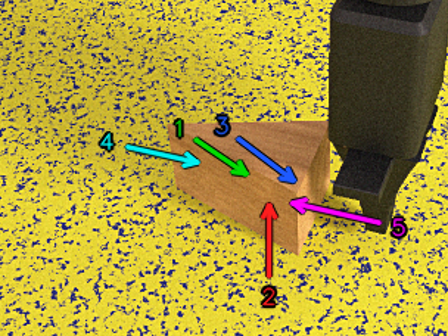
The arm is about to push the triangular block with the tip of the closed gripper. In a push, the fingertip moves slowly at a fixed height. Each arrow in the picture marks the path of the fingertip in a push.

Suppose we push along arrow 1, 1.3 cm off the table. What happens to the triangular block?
It slides, and turns counterclockwise by about 30° (seen from above).
